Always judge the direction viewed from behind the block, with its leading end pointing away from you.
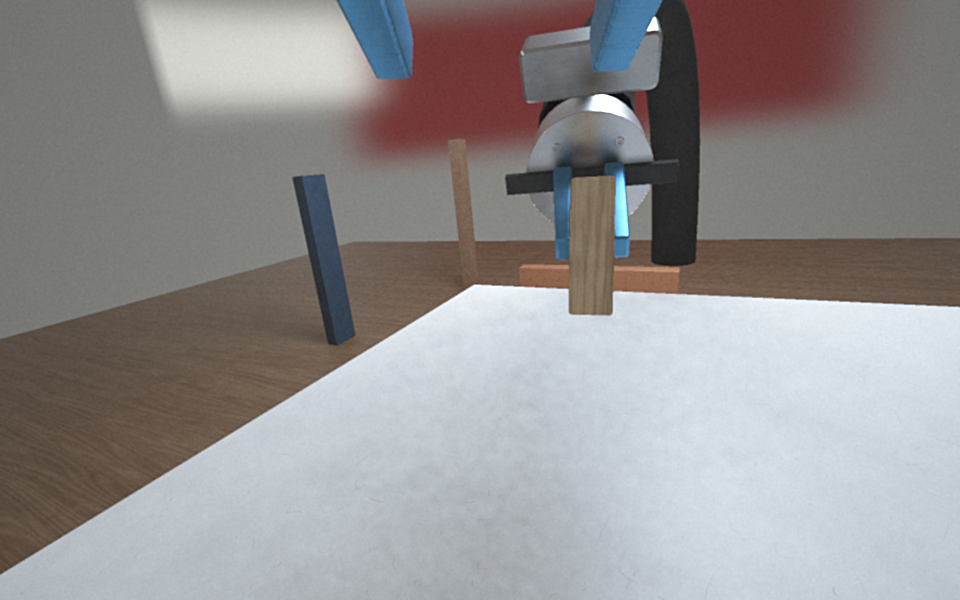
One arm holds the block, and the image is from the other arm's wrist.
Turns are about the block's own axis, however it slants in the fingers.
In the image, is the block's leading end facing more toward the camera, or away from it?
toward

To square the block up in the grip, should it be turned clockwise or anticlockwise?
clockwise
